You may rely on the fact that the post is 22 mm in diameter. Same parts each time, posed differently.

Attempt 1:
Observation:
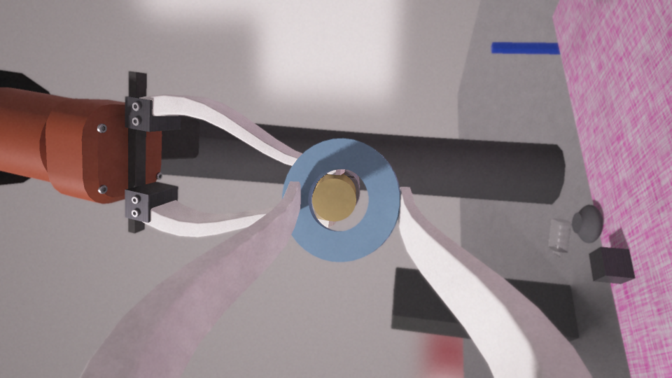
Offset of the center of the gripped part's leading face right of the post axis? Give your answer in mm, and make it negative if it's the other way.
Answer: +3.9
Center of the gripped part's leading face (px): (340, 200)
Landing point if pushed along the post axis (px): (341, 189)
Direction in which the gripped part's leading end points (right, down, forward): [0.32, 0.07, 0.95]

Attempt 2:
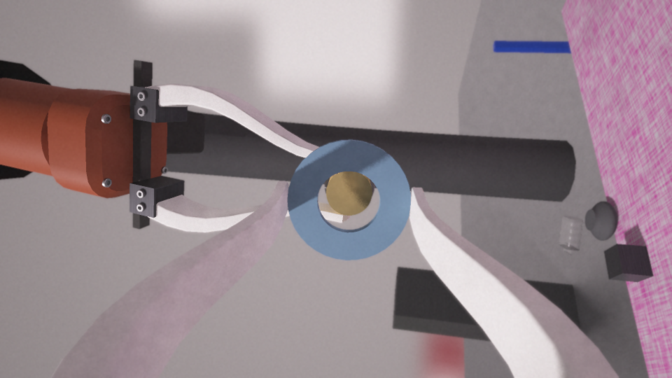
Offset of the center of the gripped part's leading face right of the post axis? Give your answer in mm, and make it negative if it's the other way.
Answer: 0.0
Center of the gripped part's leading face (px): (348, 200)
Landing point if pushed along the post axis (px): (349, 193)
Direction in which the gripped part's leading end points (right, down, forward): [0.05, -0.21, 0.98]

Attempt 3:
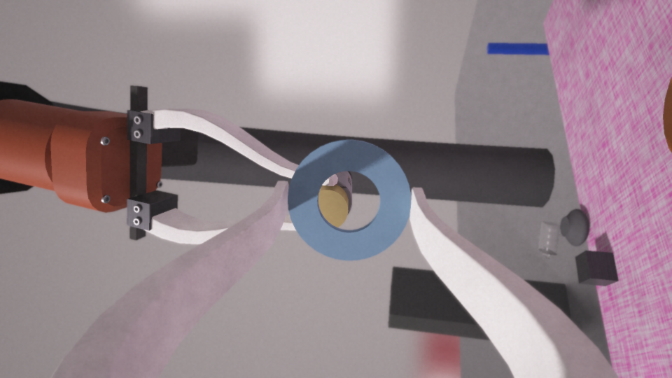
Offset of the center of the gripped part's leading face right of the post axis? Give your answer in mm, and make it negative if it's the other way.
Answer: +11.5
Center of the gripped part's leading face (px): (349, 200)
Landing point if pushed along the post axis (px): (349, 186)
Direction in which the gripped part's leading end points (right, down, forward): [0.07, -0.19, 0.98]

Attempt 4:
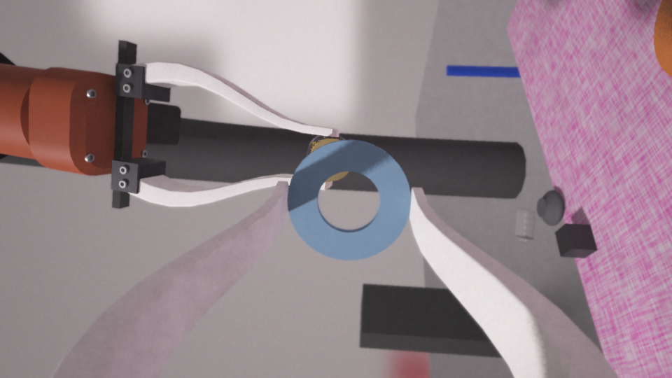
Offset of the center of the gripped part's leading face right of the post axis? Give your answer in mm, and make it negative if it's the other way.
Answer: +6.3
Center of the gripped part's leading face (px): (348, 200)
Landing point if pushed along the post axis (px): (343, 189)
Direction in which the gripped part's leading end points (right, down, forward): [0.05, -0.21, 0.98]

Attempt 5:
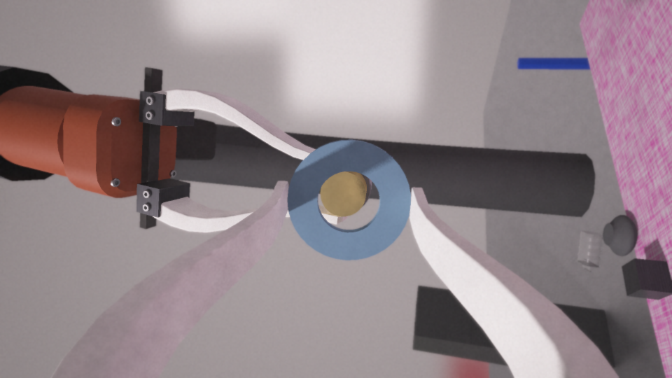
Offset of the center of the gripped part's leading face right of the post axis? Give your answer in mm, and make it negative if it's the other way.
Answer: +3.9
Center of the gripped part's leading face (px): (348, 200)
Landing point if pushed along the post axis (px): (351, 194)
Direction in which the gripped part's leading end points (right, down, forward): [0.05, -0.21, 0.98]

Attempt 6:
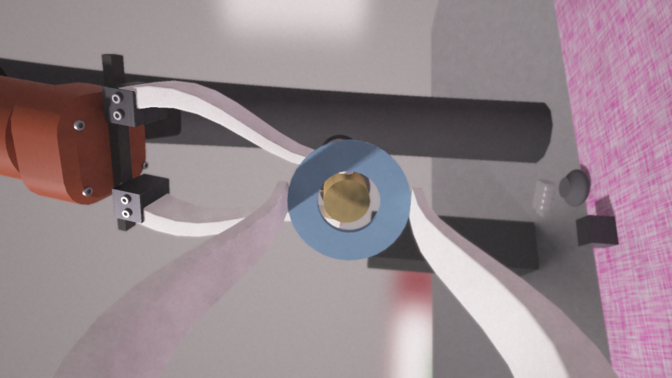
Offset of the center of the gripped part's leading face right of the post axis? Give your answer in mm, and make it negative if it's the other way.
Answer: +0.9
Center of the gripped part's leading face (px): (348, 200)
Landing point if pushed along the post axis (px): (347, 191)
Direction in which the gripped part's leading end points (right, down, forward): [0.05, -0.21, 0.98]

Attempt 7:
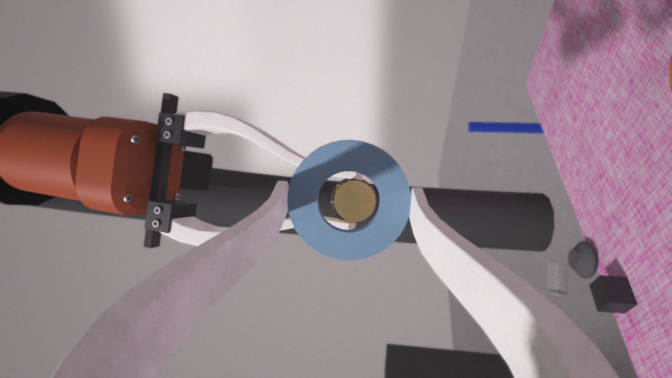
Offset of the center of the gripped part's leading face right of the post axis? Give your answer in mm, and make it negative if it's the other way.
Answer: -4.2
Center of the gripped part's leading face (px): (348, 200)
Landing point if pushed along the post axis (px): (346, 197)
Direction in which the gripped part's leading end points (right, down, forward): [0.05, -0.21, 0.98]

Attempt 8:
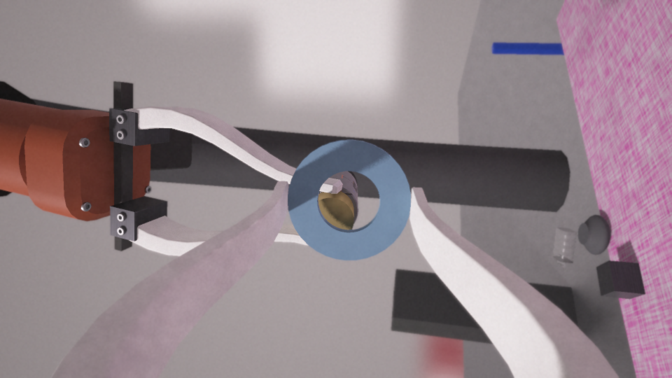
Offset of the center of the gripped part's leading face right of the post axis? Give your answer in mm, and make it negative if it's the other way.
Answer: +7.1
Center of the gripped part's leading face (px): (348, 200)
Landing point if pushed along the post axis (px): (349, 196)
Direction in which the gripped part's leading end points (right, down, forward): [0.06, -0.20, 0.98]
